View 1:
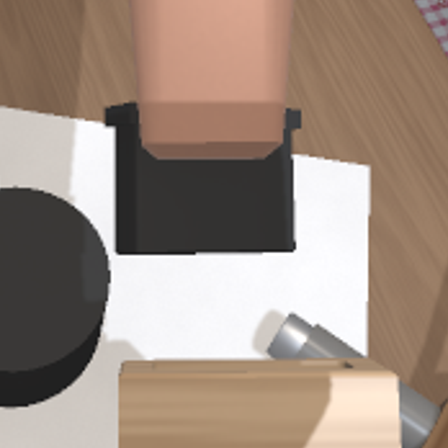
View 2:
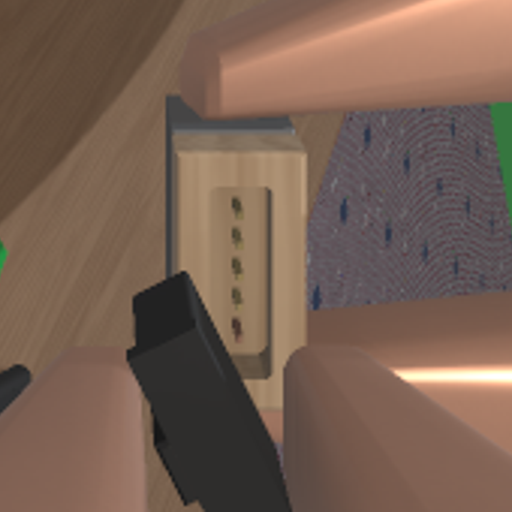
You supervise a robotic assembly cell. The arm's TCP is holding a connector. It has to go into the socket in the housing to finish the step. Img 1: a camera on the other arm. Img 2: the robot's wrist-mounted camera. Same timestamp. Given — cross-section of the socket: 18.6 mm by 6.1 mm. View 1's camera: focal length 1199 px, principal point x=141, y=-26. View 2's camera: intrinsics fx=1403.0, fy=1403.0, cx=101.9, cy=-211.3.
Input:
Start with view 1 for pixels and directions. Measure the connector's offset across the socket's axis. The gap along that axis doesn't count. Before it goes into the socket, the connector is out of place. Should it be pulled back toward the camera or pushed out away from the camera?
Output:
Pulled back
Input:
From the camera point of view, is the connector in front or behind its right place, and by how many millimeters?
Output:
Behind, 4.0 mm
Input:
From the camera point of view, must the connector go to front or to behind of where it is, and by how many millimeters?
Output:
To front, 4.0 mm
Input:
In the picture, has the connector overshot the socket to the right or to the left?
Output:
It has overshot to the left.
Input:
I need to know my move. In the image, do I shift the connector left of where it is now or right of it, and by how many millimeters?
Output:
Right of it, 4.1 mm
